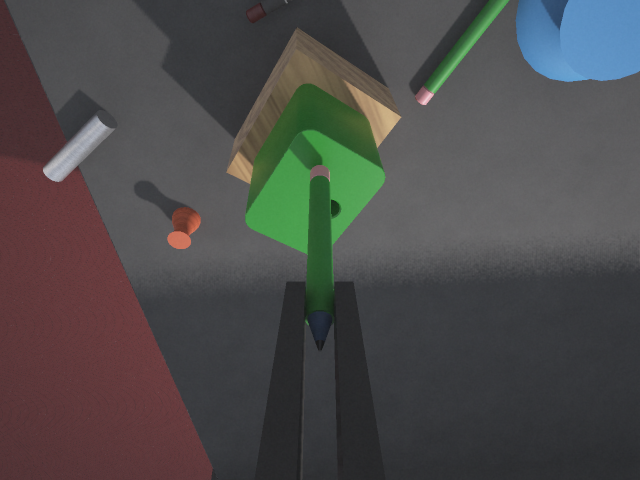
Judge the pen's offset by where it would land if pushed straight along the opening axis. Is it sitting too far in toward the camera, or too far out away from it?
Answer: Too far in toward the camera

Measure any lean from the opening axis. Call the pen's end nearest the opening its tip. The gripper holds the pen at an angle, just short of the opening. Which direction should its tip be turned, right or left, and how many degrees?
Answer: Left, 2.1 degrees

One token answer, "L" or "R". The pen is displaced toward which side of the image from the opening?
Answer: L
